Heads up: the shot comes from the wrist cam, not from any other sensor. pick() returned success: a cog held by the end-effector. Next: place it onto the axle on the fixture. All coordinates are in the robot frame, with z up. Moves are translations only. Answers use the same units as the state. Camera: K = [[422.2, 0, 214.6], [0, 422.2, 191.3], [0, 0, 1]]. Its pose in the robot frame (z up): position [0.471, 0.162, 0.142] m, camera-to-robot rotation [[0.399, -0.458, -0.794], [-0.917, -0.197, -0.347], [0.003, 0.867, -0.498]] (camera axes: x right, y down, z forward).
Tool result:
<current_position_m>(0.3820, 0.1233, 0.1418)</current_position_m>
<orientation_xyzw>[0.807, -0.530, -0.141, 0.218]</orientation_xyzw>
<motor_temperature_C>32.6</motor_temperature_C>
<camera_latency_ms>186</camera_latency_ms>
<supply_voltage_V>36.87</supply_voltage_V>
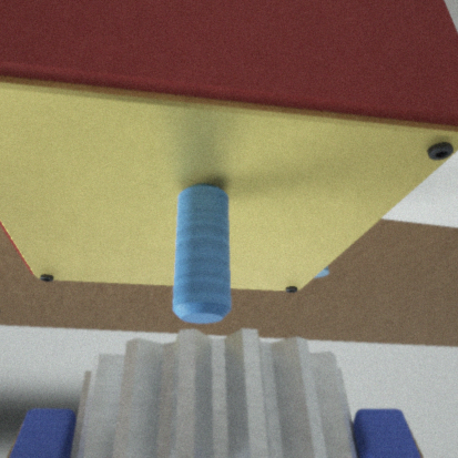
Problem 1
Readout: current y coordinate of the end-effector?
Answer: 0.1233
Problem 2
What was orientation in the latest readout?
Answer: [0.807, -0.530, -0.141, 0.218]
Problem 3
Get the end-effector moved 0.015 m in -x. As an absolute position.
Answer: (0.3670, 0.1233, 0.1418)
